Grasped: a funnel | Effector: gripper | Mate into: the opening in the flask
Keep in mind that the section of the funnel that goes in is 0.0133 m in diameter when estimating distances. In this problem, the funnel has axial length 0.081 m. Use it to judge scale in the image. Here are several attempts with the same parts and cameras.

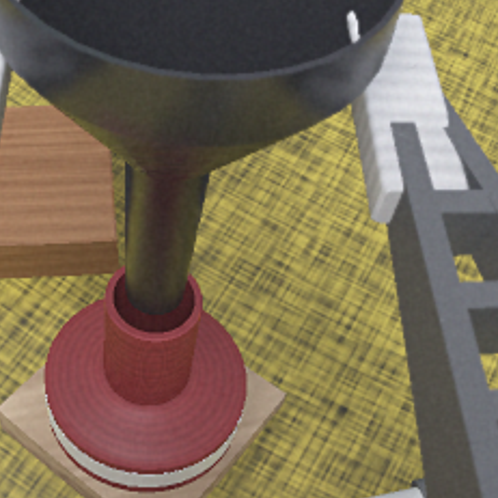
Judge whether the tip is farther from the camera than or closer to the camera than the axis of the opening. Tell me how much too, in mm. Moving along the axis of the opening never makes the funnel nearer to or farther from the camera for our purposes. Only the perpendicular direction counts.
0.0 mm
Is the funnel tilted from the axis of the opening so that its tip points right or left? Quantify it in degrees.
0°

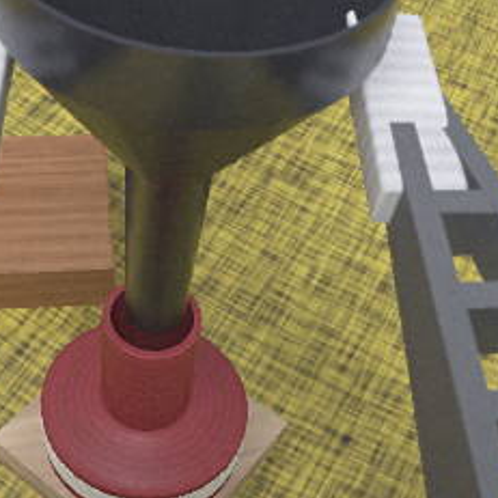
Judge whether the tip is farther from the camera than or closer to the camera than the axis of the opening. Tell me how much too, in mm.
0.0 mm
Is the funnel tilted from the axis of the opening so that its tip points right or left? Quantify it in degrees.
0°

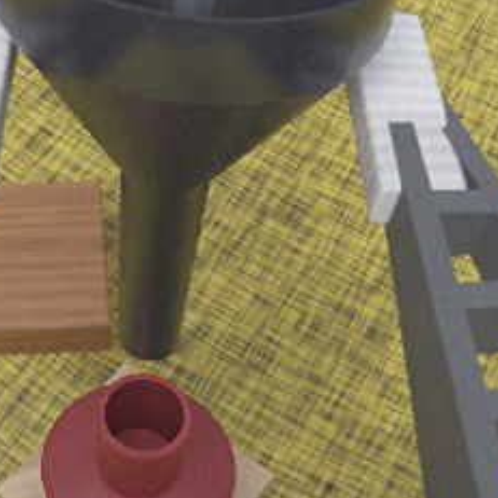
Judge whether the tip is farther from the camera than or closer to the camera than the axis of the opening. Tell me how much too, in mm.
6.0 mm farther

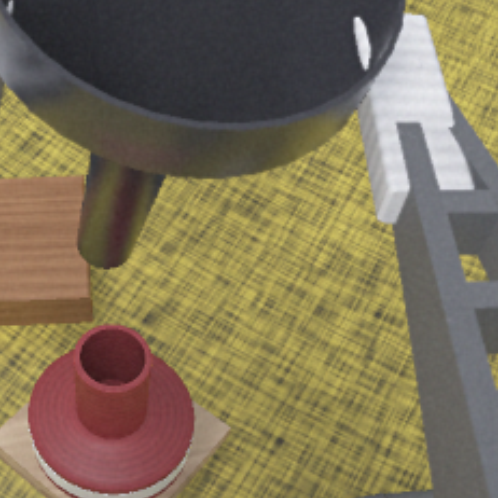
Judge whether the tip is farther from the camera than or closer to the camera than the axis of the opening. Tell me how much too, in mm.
0.9 mm closer
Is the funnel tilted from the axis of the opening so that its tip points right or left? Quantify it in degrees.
7° left

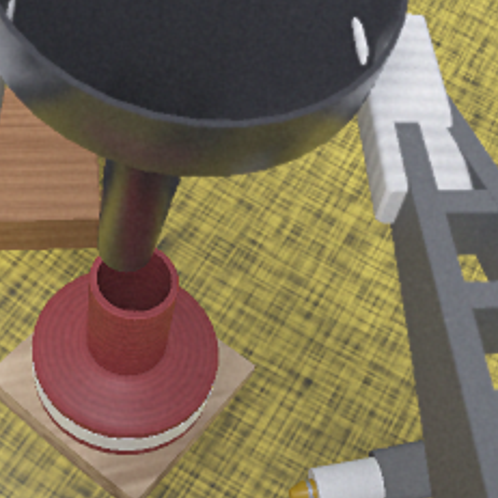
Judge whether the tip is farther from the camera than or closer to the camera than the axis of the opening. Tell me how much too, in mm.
1.4 mm closer
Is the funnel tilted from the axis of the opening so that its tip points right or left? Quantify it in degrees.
3° left

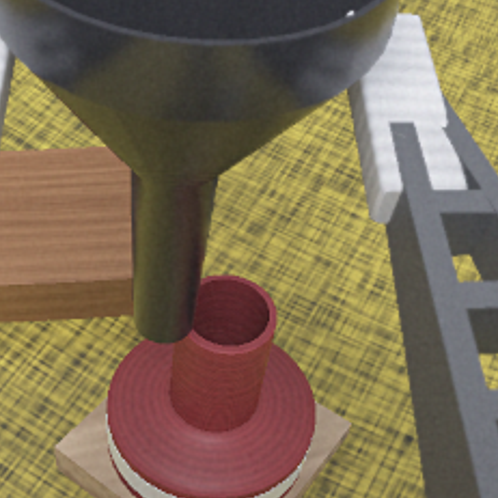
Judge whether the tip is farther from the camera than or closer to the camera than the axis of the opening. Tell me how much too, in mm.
3.6 mm closer
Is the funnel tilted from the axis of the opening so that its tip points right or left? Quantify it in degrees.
0°

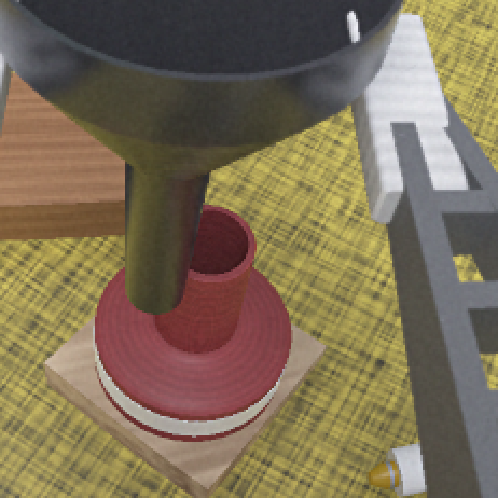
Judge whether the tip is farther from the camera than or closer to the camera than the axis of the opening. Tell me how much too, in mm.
12.6 mm closer
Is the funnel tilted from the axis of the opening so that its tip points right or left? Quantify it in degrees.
0°

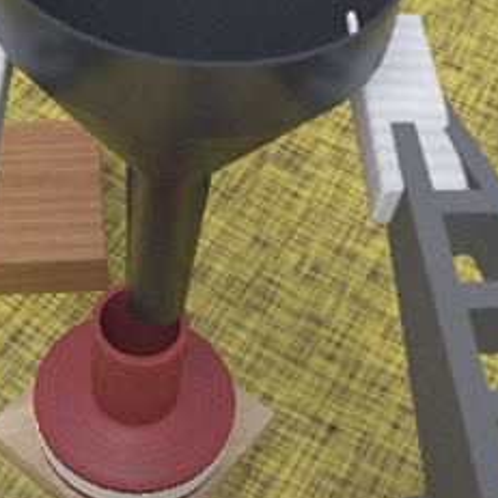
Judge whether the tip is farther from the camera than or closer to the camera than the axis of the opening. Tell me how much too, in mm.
1.4 mm farther
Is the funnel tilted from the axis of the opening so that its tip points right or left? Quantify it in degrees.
0°
